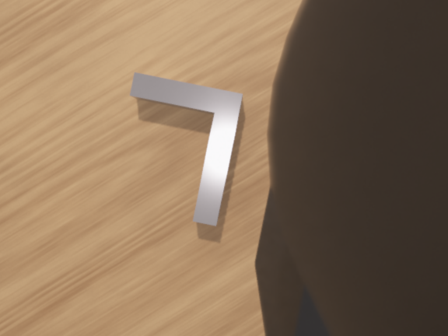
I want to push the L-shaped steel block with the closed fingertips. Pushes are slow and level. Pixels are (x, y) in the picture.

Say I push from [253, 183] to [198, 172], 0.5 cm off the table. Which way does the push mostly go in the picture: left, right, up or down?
left

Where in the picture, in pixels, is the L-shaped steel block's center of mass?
[202, 132]

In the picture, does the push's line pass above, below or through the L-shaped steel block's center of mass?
Below it

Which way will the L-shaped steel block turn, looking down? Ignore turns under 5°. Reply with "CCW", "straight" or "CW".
CW
